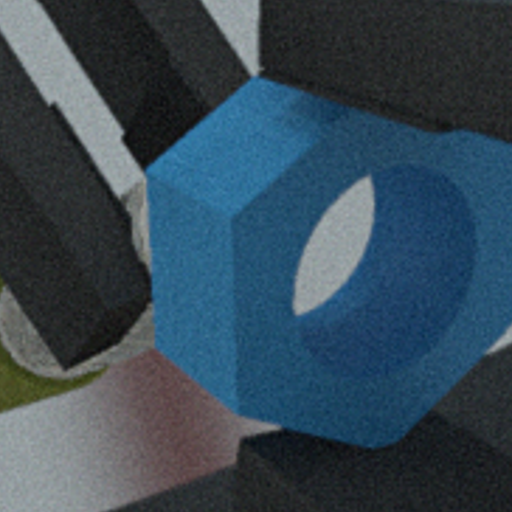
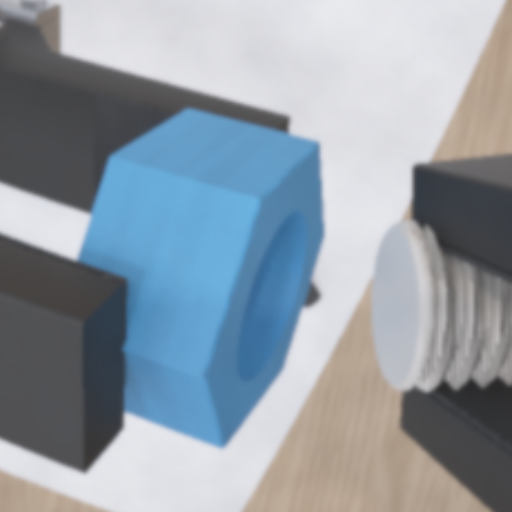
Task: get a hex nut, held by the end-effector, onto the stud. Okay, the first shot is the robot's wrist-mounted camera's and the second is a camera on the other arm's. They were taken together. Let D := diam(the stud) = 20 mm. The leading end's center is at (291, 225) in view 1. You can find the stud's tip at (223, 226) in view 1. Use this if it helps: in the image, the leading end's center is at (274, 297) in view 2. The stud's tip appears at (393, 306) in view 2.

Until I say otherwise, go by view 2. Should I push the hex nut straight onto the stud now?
No. Swing the hex nut's rear end 17.1° down in the image and 25.3° toward the camera, pivoting on its leading end. Move the hex nut 1.3 mm down in the image and 3.1 mm toward the camera. Then guide it straight on.
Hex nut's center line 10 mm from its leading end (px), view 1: (347, 253)
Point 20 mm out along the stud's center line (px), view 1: (310, 176)
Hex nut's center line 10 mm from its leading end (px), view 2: (194, 272)
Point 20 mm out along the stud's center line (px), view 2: (215, 308)
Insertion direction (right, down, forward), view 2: [1.00, 0.04, 0.08]
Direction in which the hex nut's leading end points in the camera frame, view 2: [0.89, 0.20, -0.40]
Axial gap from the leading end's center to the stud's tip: 13.1 mm
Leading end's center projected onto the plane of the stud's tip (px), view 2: (385, 295)
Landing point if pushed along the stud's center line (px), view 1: (236, 254)
